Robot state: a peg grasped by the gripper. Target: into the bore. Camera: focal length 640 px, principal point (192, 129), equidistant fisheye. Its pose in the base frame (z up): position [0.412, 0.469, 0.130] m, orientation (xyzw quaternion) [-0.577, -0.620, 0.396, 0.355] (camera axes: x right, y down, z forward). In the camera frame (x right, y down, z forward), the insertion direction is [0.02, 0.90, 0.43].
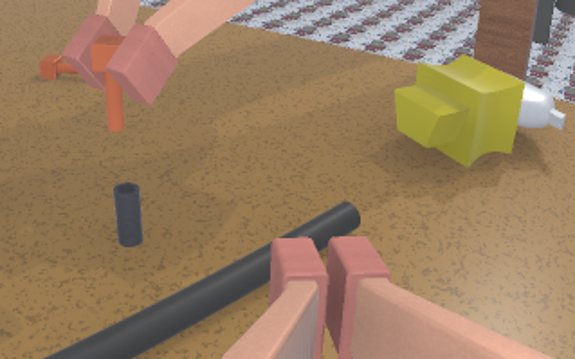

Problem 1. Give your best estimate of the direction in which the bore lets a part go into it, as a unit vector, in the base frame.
[0.00, 0.00, -1.00]
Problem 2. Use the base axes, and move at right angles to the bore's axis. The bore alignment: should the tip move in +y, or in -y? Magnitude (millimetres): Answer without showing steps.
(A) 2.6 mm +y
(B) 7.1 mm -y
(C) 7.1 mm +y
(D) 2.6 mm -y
C
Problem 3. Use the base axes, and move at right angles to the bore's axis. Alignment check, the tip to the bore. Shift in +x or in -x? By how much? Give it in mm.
+x, 23.8 mm
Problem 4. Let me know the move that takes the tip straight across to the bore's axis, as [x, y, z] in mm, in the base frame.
[23.8, 7.1, 0.0]
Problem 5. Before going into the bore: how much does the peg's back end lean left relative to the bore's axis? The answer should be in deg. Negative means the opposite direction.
0
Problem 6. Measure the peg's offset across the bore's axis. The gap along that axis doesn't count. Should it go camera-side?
Yes.
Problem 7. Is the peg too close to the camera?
No.
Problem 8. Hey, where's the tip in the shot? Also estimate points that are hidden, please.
(116, 127)
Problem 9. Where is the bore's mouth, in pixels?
(126, 189)
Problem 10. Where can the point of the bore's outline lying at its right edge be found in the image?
(136, 188)
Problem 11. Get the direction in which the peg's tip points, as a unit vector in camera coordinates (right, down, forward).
[0.01, 0.90, 0.44]
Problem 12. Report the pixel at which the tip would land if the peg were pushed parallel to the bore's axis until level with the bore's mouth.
(118, 155)
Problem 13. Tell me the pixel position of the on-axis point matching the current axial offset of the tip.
(124, 160)
